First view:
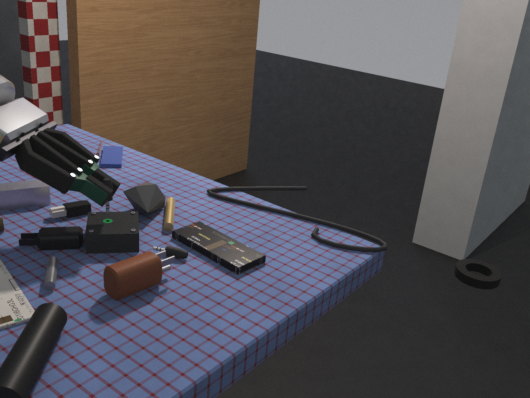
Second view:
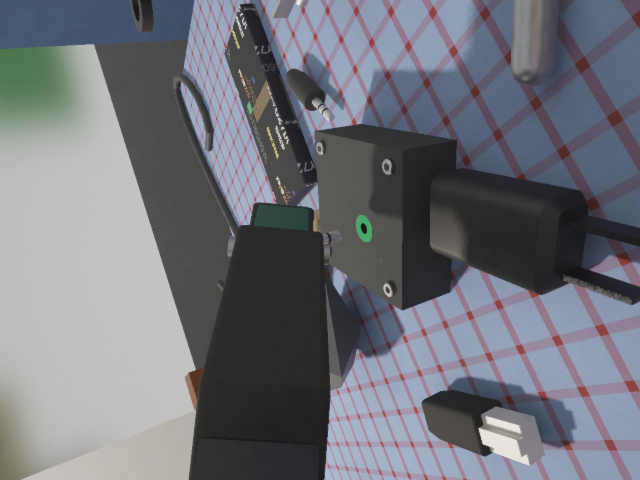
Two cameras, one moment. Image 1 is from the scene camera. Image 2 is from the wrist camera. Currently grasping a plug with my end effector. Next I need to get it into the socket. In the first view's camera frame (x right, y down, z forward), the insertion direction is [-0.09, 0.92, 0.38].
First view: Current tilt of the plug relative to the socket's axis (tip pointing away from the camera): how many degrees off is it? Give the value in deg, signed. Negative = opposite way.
0

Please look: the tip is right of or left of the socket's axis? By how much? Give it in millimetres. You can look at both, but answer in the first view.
0.1 mm right

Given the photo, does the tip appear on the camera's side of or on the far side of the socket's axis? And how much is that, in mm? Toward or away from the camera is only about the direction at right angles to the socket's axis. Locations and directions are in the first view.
0.0 mm
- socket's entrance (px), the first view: [107, 220]
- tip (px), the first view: [107, 212]
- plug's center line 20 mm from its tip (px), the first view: [107, 193]
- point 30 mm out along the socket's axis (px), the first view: [107, 193]
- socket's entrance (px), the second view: [364, 228]
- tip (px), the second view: [339, 234]
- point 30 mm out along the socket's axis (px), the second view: [283, 250]
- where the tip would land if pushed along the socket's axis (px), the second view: [363, 228]
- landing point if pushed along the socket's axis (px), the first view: [107, 220]
